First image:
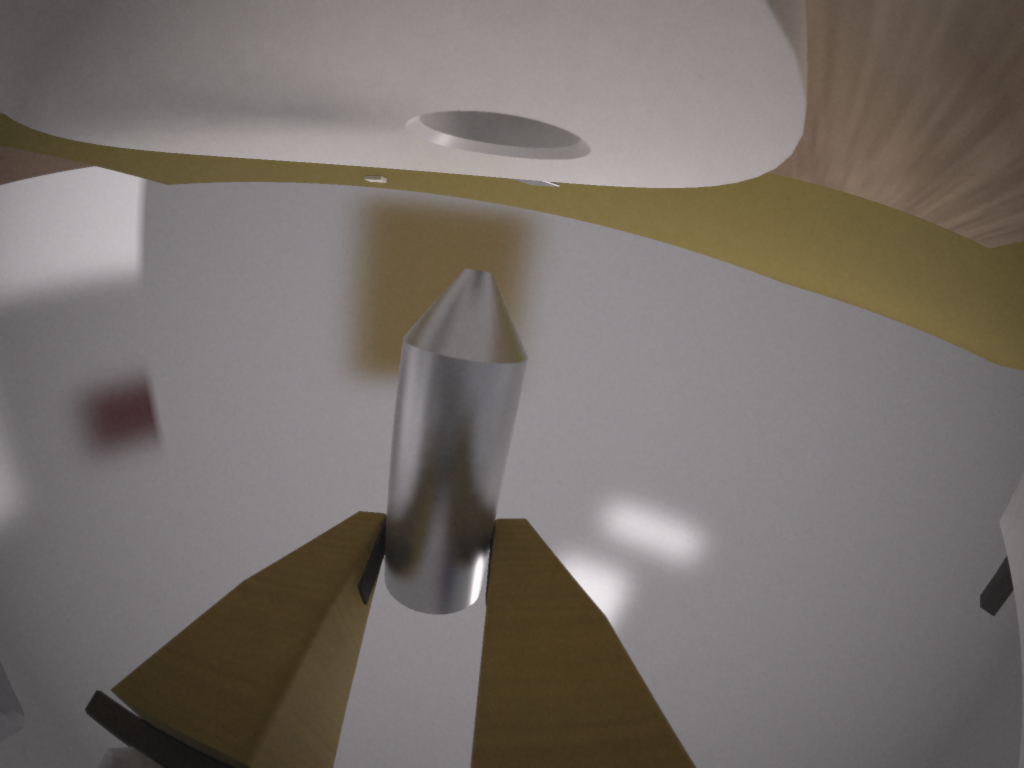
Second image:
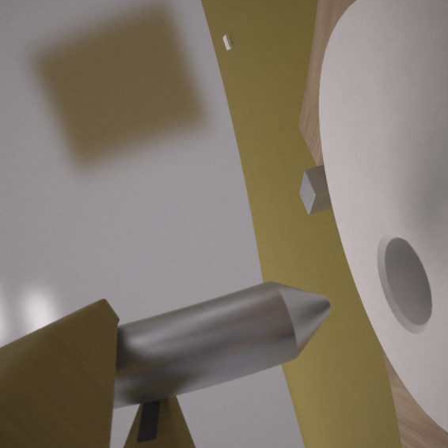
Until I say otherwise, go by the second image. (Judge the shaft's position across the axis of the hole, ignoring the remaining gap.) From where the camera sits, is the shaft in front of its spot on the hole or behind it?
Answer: behind
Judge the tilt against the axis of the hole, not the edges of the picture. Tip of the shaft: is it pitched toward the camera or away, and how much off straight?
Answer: Away, 6°
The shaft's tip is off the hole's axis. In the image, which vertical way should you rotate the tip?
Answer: Down
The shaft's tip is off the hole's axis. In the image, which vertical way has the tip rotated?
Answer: Up
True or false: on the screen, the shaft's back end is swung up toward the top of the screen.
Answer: False
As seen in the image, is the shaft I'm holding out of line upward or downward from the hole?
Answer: upward
